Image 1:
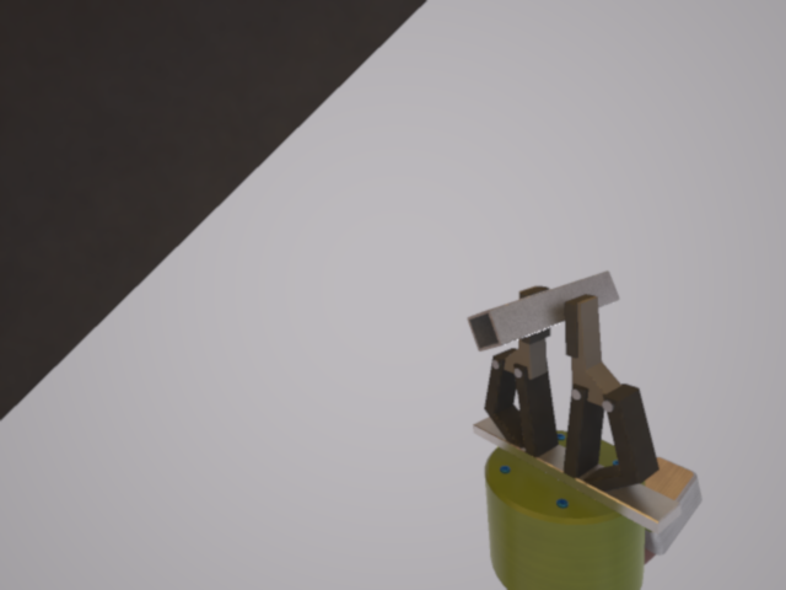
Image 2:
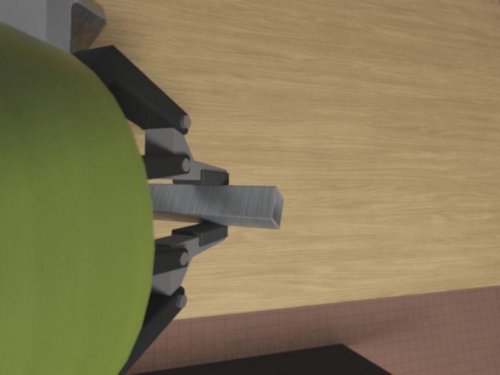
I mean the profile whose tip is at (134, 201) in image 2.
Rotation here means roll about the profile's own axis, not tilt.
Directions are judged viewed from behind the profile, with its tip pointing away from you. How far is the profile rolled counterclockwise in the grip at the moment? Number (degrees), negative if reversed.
-25

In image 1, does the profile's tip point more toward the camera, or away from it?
Toward

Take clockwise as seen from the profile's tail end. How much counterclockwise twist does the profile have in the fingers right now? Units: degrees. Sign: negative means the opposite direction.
-25

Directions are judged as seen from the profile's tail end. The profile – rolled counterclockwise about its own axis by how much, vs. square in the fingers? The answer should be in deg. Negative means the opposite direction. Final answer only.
-25
